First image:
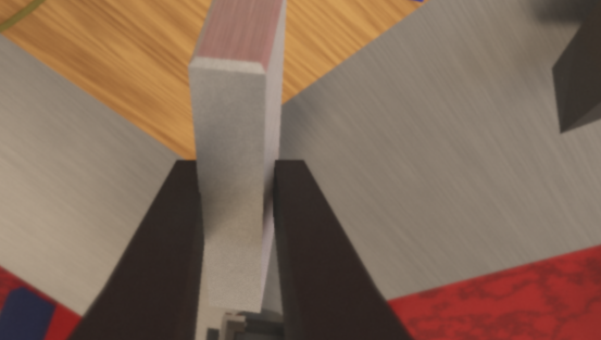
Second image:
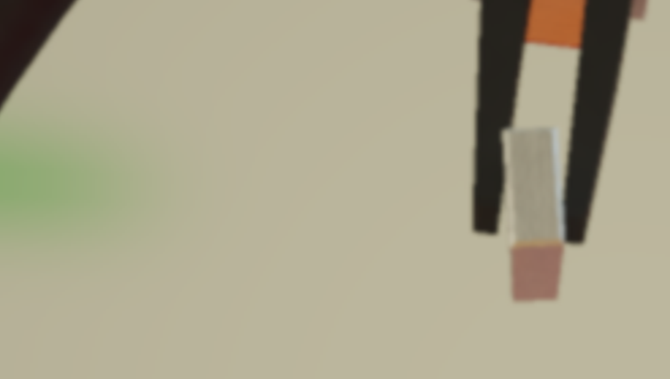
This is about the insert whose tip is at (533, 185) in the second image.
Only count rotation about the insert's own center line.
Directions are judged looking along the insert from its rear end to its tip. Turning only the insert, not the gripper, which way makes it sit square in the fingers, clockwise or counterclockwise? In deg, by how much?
10° counterclockwise

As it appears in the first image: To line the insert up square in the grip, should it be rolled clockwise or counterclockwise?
counterclockwise

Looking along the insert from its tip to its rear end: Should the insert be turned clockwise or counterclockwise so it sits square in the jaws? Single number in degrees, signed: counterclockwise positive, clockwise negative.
-10
